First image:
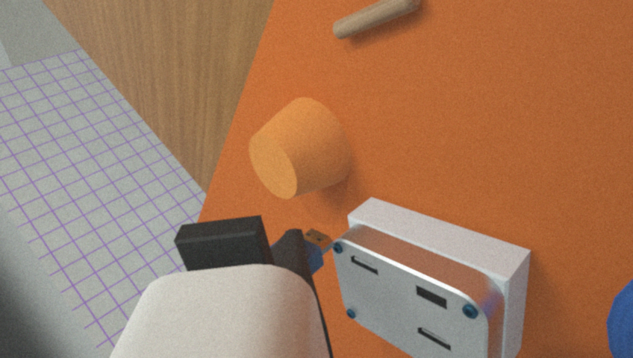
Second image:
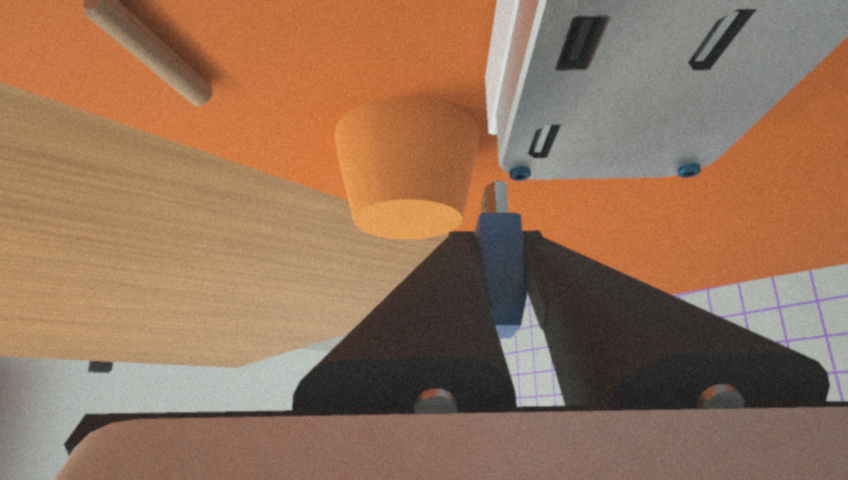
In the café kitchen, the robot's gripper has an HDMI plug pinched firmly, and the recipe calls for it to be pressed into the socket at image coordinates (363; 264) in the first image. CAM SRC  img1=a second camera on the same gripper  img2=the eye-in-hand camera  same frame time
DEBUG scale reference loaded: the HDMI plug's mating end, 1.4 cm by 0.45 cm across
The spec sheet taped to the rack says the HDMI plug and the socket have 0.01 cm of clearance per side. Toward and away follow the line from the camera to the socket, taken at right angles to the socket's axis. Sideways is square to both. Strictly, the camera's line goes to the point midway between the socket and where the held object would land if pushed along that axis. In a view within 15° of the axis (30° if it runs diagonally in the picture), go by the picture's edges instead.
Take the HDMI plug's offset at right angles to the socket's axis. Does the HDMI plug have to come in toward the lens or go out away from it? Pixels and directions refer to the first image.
in
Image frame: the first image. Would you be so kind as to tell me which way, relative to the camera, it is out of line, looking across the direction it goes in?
Away from the camera
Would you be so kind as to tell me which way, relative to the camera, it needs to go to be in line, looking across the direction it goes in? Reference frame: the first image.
Toward the camera
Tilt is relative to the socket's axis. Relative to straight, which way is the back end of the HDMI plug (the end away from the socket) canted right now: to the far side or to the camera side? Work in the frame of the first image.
Camera side
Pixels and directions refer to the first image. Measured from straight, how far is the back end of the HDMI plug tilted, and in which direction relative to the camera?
2°, toward the camera
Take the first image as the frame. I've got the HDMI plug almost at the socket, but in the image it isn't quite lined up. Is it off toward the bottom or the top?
top
